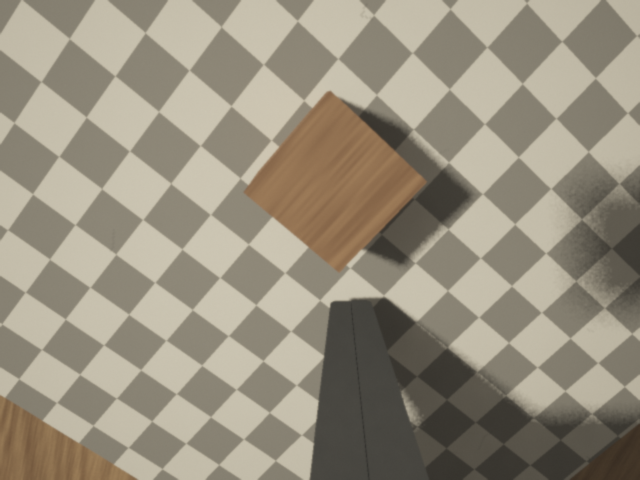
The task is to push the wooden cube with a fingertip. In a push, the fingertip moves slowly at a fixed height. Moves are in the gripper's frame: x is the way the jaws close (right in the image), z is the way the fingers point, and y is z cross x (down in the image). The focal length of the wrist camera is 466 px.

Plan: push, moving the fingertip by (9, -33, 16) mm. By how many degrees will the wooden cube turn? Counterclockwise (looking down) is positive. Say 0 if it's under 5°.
16

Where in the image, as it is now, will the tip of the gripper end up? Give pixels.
(384, 177)

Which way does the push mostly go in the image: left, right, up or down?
up

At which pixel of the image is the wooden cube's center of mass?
(332, 176)

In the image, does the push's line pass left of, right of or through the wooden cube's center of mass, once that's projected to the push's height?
Right of it
